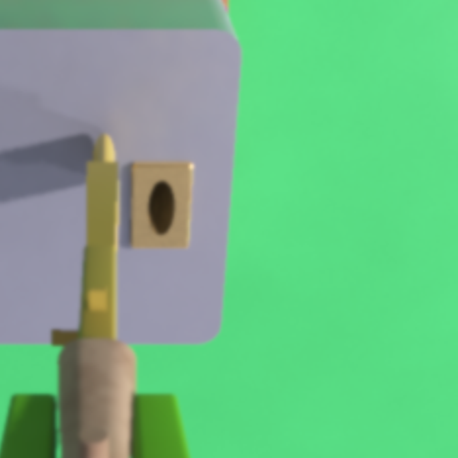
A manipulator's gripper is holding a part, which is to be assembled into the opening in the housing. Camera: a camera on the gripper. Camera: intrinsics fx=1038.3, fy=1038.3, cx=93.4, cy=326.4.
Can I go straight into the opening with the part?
Not yet. Move the part 9 mm right and 10 mm away from the camera. Then slide it straight in.
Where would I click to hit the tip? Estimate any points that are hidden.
(103, 159)
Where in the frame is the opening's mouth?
(161, 208)
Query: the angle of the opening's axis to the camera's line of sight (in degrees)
26°
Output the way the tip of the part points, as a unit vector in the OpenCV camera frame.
[0.02, -0.51, 0.86]
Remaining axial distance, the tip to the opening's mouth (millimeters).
0 mm
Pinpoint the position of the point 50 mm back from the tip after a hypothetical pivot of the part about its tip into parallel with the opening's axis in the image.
(106, 313)
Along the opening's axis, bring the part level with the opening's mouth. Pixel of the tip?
(103, 158)
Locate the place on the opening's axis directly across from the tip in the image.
(161, 209)
